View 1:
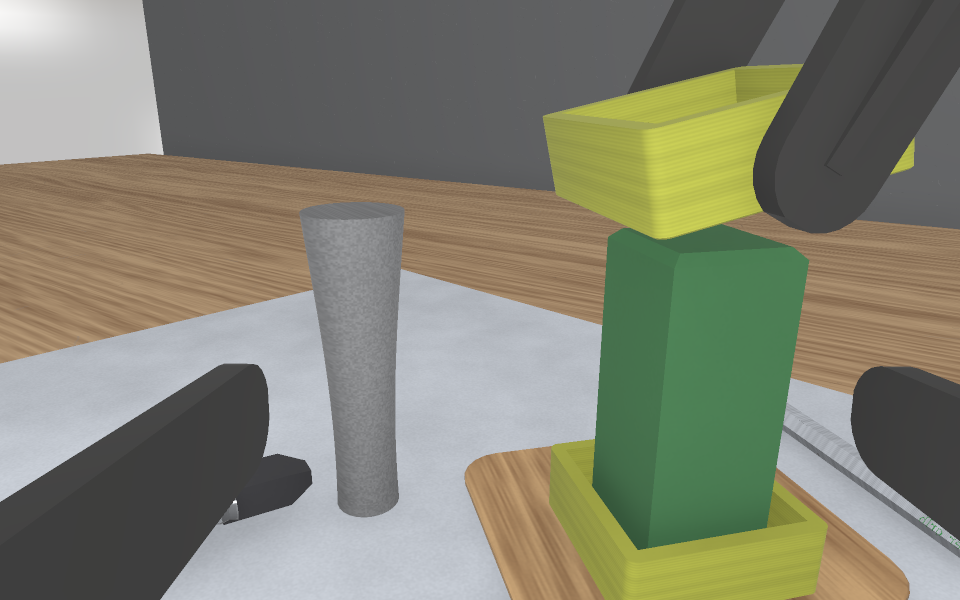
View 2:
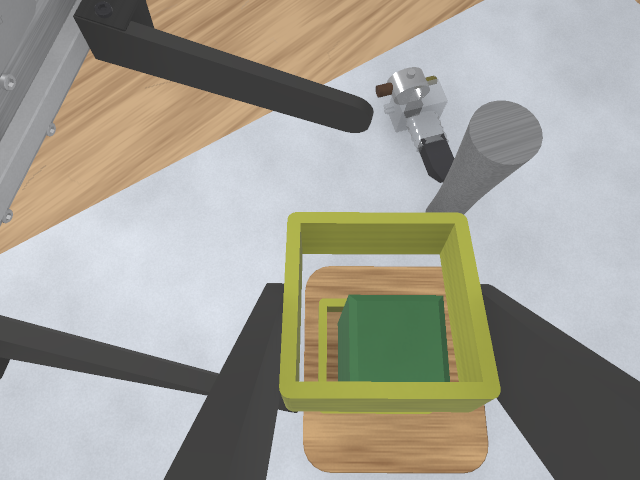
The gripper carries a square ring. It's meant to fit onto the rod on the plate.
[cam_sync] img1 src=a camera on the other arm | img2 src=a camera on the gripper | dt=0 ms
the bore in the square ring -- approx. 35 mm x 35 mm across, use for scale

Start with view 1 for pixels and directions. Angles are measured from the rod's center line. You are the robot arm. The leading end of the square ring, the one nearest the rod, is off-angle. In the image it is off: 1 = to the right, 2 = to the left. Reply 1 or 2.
1
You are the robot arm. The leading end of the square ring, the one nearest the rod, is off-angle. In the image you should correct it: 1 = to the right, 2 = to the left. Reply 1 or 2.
2
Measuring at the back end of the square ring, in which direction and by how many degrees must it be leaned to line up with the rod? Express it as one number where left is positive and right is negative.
-10.3°
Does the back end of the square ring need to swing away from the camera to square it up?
Yes
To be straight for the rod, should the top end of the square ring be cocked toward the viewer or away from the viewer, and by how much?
Away from the viewer, 7.5°
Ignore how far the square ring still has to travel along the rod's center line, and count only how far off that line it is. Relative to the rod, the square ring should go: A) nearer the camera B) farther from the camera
B
